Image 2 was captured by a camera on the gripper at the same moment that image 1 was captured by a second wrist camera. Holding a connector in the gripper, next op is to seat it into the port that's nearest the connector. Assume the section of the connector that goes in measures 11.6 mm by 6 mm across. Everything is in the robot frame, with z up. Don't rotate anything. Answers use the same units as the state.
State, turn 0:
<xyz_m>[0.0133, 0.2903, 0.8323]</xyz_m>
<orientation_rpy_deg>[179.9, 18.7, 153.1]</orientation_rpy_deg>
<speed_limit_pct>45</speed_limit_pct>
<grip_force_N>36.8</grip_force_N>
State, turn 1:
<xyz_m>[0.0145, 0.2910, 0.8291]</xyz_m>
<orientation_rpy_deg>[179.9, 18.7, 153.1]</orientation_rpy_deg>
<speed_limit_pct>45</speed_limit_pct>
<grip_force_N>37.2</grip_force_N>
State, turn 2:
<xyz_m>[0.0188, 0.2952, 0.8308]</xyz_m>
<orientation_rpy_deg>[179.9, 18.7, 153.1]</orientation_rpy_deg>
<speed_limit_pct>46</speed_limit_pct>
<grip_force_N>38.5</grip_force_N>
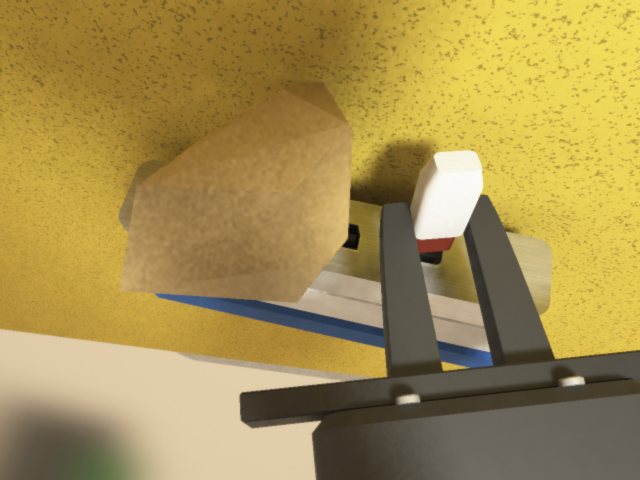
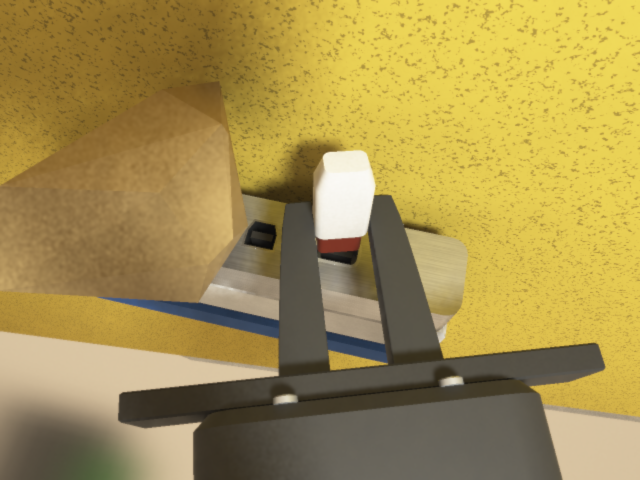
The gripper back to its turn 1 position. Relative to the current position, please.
[-0.0043, -0.0042, -0.0017]
